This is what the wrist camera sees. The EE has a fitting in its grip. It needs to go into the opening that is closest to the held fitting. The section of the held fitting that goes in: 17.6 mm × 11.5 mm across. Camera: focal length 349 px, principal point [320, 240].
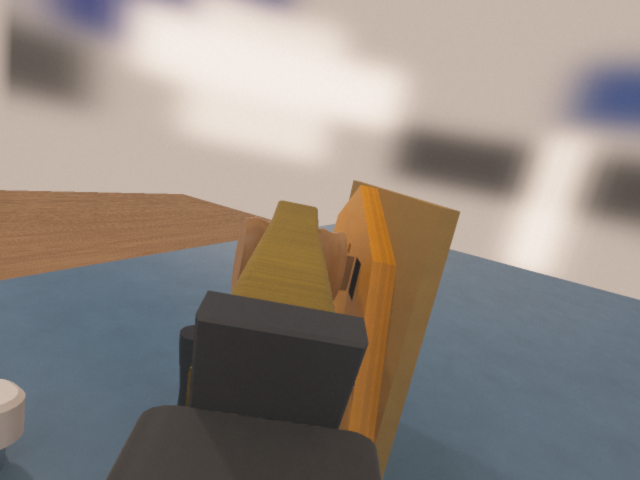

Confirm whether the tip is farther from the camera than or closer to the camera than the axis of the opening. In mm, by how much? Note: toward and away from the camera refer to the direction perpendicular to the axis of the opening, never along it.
Hard to tell from this view: probably between 0.0 mm and 10.0 mm farther. I'd look again from closer, or from another side.
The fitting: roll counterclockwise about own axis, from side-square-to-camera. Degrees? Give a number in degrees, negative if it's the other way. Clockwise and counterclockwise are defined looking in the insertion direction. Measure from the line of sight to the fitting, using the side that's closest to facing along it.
-16
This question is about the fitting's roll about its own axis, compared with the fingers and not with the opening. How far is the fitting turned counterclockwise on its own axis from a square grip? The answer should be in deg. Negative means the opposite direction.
13
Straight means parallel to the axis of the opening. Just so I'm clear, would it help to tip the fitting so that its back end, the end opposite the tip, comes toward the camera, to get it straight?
No
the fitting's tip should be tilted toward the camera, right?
yes
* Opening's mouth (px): [354, 278]
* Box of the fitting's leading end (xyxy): [338, 251, 354, 289]
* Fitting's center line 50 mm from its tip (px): [246, 256]
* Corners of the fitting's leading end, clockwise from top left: [345, 251], [354, 257], [346, 289], [338, 281]
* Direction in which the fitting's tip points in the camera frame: [0.92, 0.15, 0.36]
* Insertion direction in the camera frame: [0.98, 0.19, 0.10]
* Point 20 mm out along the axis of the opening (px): [313, 271]
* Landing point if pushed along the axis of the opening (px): [353, 271]
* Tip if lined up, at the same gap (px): [347, 277]
